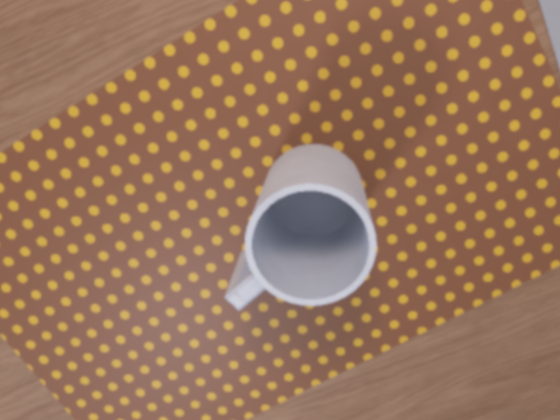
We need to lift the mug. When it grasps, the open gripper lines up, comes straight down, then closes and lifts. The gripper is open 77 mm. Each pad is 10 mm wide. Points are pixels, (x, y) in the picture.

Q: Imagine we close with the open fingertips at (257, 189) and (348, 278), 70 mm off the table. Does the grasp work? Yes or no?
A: Yes
